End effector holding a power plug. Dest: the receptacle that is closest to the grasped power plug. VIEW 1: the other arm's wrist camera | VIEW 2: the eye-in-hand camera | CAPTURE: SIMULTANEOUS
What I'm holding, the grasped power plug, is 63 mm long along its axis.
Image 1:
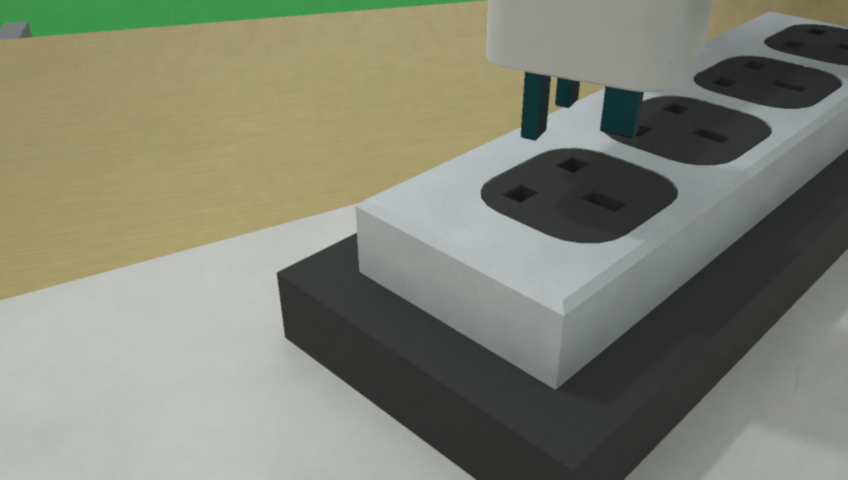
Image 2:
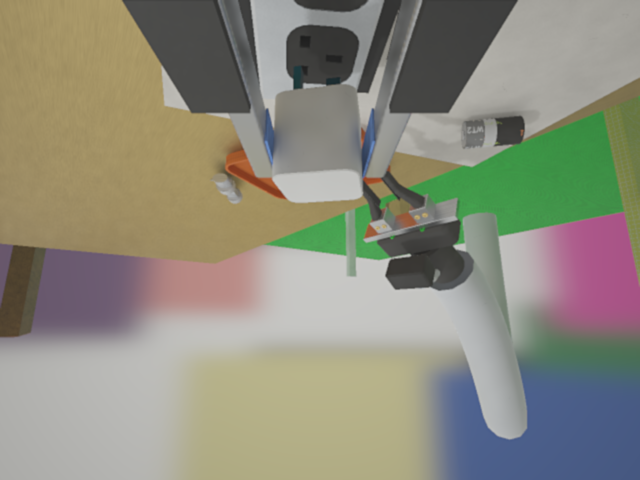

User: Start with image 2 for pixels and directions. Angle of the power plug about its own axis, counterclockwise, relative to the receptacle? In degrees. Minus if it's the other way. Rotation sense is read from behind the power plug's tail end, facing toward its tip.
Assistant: +16

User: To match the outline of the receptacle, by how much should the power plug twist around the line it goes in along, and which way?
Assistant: Clockwise, 16°.

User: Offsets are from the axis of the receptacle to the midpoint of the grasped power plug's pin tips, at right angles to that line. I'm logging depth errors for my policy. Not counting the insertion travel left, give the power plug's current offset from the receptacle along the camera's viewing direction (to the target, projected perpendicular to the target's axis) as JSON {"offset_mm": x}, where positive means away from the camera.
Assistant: {"offset_mm": -2}

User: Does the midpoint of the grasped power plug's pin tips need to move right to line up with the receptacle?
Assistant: yes

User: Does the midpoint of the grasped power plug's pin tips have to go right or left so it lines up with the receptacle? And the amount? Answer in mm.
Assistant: right, 1 mm
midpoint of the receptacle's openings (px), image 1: (579, 190)
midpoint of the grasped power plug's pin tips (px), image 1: (587, 126)
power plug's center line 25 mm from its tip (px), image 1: (600, 22)
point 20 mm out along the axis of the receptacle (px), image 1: (587, 115)
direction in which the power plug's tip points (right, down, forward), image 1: [0.00, 0.85, 0.53]
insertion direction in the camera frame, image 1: [0.00, 0.85, 0.53]
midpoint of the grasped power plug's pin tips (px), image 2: (320, 81)
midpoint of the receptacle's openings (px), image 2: (321, 58)
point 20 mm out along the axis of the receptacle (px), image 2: (321, 89)
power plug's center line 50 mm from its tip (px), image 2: (320, 164)
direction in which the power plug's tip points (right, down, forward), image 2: [0.00, -0.97, 0.23]
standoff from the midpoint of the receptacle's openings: 16 mm
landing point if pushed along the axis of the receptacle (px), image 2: (320, 55)
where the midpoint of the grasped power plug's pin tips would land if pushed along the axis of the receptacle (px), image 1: (580, 186)
